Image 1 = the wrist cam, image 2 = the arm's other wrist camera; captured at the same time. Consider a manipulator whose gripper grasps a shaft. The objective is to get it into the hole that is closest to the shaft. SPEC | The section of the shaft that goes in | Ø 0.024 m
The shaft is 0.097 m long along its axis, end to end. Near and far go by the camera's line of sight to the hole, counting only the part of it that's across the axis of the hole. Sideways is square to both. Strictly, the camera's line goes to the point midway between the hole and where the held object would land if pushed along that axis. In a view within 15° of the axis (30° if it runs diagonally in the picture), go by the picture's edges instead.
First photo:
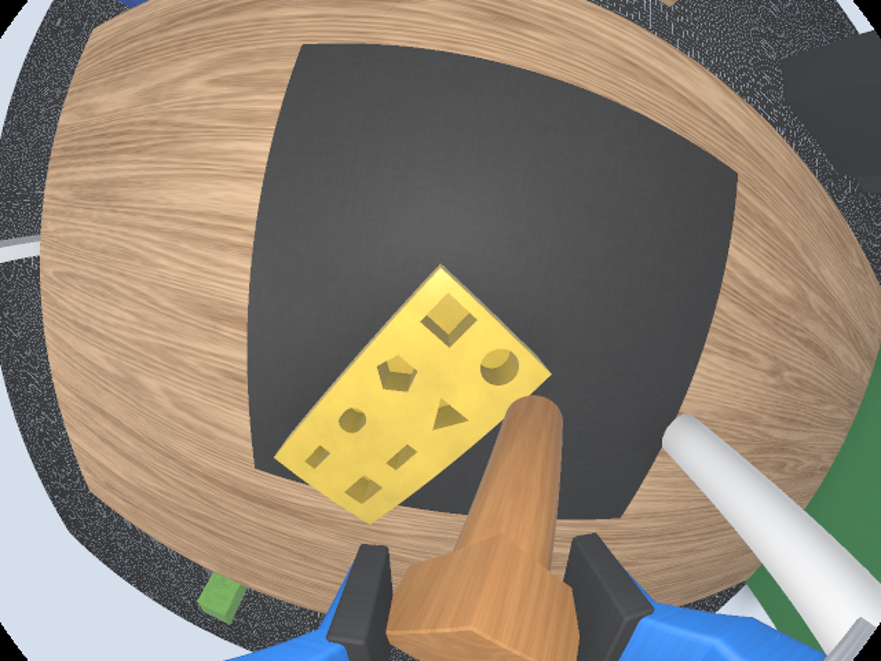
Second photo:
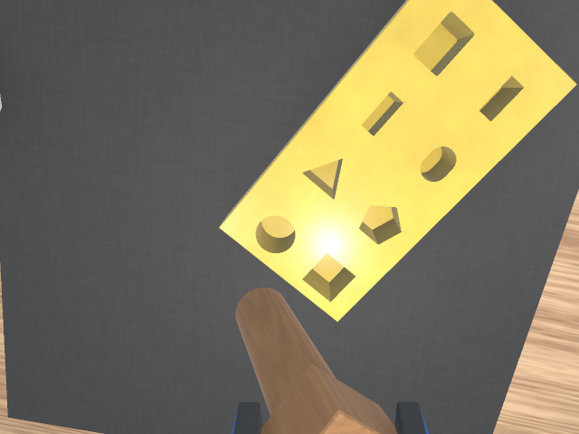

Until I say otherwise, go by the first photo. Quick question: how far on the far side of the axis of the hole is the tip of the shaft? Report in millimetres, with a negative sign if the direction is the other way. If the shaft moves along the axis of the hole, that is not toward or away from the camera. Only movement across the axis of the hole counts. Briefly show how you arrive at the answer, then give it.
The first photo: leading end at (533, 421), hole at (499, 367)
The second photo: leading end at (261, 311), hole at (275, 234)
Let g be the gap along the axis, d the offset away from the first photo's camera, and s the offset to the right in the first photo
s ≈ 3.7 mm
In the first photo it looks 26.0 mm out along the axis: 0.41 g + 0.91 d - 0.02 s = 26.0
In the second photo it looks 35.9 mm out along the axis: 0.33 g - 0.65 d + 0.68 s = 35.9
Solving: g = 83.5 mm, d = -9.0 mm
So: -9.0
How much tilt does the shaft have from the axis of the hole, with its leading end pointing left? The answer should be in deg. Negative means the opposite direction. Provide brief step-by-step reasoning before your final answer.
Leading end at (533, 421)
50 mm back along its center line: (514, 510)
If it were straight, that would be at (574, 508)
The difference has a component of 55.0 px left
At about 3.56 px/mm, that's 55.0 / 3.56 = 15.4 mm
Its rear end leans asin(15.4 / 50) = 18° that way, so its leading end points right
So: -18
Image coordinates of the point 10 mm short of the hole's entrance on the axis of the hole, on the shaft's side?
(502, 373)
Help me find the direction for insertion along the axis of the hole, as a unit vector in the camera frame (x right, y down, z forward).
[0.00, -0.26, 0.96]
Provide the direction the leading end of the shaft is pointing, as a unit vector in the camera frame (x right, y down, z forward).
[0.34, -0.27, 0.90]
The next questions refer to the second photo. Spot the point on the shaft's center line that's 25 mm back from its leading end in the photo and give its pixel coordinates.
(274, 338)
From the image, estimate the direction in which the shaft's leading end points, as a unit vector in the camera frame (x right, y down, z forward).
[-0.28, -0.24, 0.93]
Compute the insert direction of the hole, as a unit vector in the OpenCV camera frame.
[0.06, -0.28, 0.96]
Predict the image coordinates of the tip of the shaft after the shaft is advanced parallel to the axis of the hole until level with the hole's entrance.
(277, 248)
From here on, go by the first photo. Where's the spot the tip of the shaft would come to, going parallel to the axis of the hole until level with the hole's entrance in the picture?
(499, 353)
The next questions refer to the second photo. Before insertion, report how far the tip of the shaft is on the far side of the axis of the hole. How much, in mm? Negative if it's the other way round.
8.7
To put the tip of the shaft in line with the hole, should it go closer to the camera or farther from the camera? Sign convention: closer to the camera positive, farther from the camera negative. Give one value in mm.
8.7
